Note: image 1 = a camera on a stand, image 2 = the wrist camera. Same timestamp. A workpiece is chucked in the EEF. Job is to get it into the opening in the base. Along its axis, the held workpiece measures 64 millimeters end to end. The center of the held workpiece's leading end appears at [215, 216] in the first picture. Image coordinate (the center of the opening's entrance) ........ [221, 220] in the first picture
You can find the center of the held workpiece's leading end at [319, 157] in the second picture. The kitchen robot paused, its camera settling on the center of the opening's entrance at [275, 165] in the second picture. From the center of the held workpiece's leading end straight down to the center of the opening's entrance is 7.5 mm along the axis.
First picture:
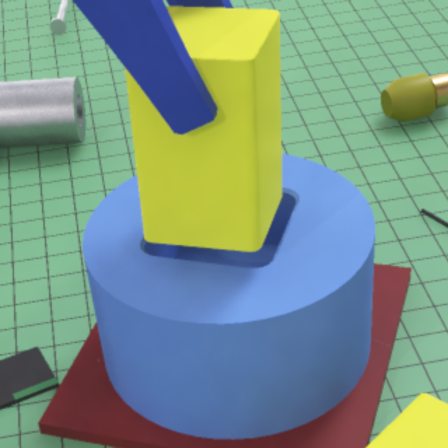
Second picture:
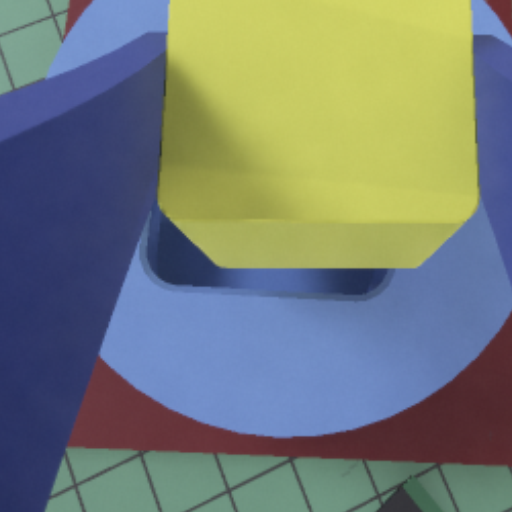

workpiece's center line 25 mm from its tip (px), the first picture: [210, 149]
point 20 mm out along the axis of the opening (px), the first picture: [217, 171]
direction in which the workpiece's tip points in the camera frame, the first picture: [0.07, 0.79, 0.61]
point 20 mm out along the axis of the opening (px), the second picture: [279, 145]
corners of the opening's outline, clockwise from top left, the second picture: [169, 44], [395, 60], [389, 296], [142, 283]
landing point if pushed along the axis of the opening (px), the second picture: [316, 164]
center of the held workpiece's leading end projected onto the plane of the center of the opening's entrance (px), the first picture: [216, 234]
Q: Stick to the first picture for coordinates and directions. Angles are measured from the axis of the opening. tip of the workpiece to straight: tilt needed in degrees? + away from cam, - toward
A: +4°
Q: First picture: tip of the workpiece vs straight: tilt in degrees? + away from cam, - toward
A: -4°
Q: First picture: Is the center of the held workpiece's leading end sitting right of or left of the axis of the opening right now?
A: left
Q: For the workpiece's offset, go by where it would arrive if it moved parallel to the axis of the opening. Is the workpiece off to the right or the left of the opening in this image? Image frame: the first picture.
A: The left
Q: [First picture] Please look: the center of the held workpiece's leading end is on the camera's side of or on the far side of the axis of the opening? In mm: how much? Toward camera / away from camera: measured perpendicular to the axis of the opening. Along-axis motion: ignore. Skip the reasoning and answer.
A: 8 mm to the camera's side
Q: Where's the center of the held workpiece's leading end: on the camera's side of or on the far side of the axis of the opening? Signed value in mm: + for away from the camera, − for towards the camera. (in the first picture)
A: -8
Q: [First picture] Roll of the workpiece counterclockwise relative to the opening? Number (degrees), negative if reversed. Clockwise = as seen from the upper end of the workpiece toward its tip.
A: 2
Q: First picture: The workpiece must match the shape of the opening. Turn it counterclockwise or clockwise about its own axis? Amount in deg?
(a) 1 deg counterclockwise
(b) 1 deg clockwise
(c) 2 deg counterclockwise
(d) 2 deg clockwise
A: d
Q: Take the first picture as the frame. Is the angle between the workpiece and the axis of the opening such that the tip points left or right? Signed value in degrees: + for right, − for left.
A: -1
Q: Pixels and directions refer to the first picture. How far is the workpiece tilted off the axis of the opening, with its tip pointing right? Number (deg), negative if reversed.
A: -1
